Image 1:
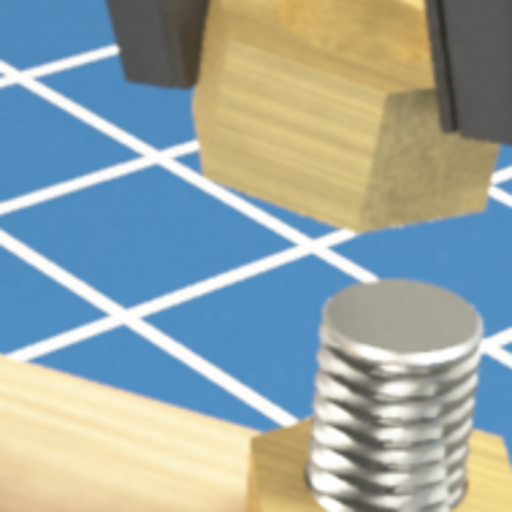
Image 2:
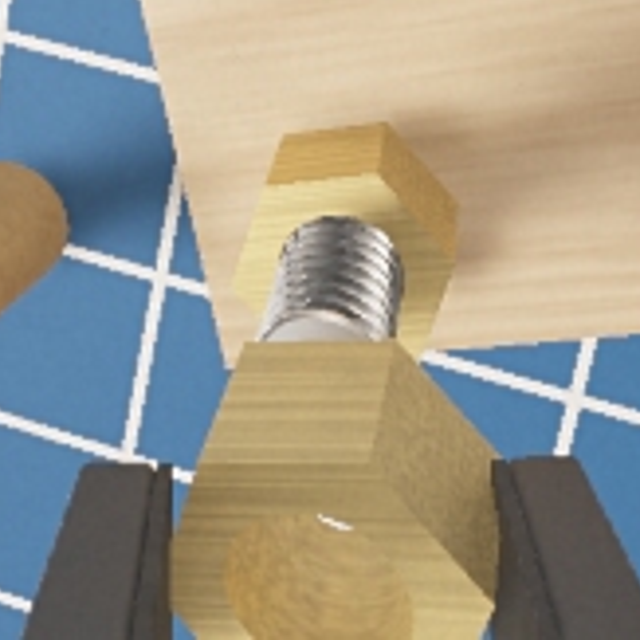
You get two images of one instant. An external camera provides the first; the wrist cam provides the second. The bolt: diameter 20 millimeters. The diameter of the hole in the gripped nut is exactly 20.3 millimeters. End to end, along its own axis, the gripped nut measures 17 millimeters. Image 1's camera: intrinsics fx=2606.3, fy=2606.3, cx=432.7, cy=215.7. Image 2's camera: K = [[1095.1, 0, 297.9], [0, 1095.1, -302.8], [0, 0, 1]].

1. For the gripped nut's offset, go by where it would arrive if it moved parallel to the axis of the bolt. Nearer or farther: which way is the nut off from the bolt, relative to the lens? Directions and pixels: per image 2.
Nearer

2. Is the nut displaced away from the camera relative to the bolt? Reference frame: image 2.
No

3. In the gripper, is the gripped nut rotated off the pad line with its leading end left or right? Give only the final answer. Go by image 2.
Right

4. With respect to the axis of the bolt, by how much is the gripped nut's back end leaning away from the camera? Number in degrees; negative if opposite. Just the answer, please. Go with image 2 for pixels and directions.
5

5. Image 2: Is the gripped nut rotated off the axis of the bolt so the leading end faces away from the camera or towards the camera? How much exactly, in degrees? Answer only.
Towards, 5°

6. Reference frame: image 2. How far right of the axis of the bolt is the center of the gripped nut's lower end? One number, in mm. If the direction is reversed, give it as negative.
5.6

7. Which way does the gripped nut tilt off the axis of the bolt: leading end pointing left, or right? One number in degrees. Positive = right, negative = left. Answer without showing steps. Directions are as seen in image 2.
4

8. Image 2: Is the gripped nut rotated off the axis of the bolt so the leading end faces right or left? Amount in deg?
Right, 4°
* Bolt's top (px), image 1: (402, 316)
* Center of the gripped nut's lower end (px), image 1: (335, 159)
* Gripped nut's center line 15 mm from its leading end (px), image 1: (360, 39)
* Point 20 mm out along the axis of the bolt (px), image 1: (418, 165)
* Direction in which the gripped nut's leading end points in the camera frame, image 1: [-0.20, 0.88, 0.43]
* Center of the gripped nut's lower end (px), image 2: (350, 458)
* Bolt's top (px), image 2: (319, 379)
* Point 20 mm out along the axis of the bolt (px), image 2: (295, 498)
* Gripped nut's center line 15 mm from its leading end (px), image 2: (321, 579)
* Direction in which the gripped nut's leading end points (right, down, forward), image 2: [0.25, -0.19, 0.95]
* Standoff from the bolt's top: 21.0 mm
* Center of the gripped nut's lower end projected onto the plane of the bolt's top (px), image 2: (368, 337)
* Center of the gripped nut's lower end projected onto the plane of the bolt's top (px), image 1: (321, 318)

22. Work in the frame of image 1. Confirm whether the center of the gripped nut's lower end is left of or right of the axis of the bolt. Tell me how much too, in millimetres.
Left, 9.5 mm
